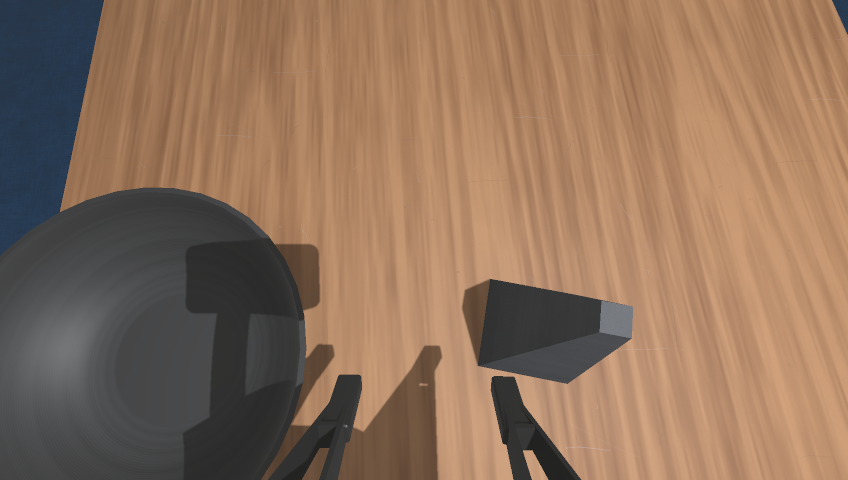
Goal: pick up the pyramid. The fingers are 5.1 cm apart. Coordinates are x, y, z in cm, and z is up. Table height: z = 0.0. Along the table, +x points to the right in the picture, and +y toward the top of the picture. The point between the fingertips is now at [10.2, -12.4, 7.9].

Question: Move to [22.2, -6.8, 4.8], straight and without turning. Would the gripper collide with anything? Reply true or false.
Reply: true

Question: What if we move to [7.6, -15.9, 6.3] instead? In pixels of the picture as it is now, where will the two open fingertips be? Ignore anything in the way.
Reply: [304, 465] and [427, 467]

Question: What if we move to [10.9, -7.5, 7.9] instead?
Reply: [384, 261] and [502, 262]
